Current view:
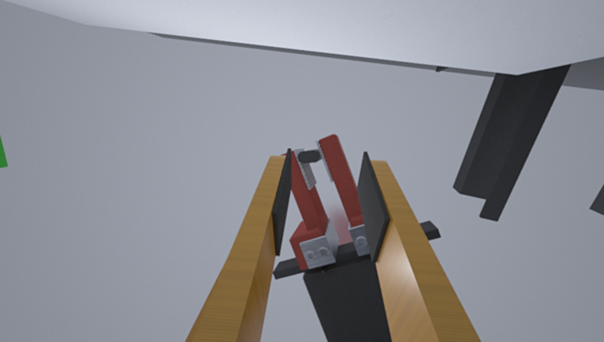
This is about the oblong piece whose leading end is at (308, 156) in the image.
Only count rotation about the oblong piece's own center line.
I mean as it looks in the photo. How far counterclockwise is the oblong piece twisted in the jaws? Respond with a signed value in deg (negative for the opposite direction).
-16.7
